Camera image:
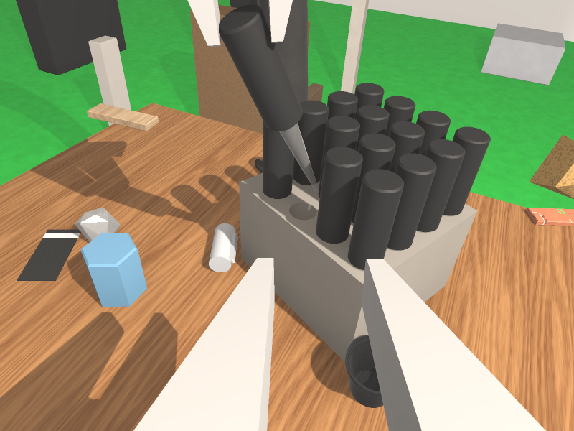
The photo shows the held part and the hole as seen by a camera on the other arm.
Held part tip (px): [317, 190]
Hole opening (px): [302, 211]
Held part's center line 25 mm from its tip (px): [303, 161]
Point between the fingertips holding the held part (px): [246, 39]
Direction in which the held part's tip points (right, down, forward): [0.34, 0.59, 0.73]
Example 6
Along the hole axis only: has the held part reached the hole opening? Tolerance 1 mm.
No
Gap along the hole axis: 18.6 mm
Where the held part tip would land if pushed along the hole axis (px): [314, 215]
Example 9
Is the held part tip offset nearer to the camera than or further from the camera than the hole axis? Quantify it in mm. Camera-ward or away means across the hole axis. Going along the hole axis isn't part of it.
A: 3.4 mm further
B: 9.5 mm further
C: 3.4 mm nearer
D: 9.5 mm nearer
C
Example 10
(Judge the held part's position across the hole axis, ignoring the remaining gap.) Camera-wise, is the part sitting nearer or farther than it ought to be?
nearer
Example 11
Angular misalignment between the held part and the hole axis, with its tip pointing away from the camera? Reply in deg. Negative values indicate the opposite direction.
15
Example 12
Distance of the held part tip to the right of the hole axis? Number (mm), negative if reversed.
7.2
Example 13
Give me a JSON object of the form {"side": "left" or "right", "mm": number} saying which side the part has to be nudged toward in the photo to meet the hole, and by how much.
{"side": "left", "mm": 7.2}
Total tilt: 26°
